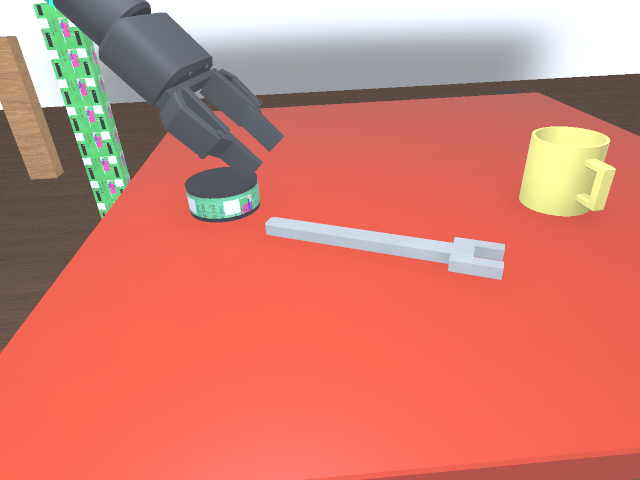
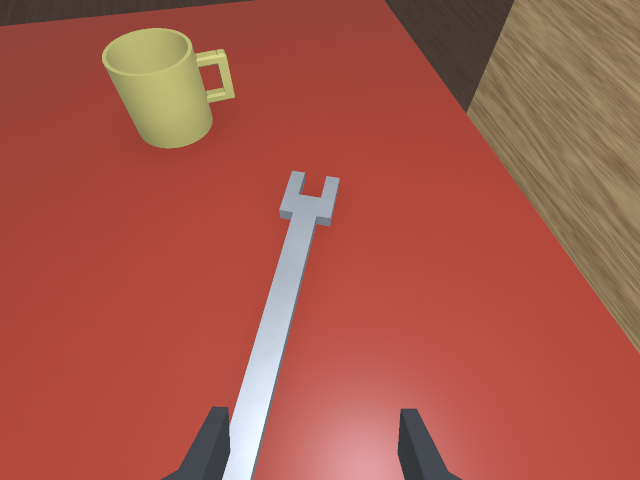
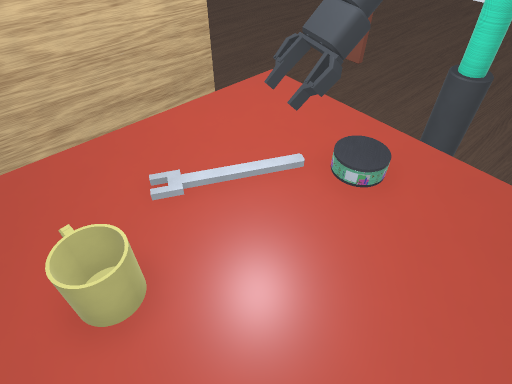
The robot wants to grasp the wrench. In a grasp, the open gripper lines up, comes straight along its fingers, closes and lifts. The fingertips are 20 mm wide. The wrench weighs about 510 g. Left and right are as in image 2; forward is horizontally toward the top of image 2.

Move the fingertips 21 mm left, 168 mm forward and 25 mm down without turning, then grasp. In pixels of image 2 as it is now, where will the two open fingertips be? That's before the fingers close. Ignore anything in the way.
(239, 159) and (332, 160)

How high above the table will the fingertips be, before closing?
76 mm

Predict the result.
The fingers miss it, and close on air.
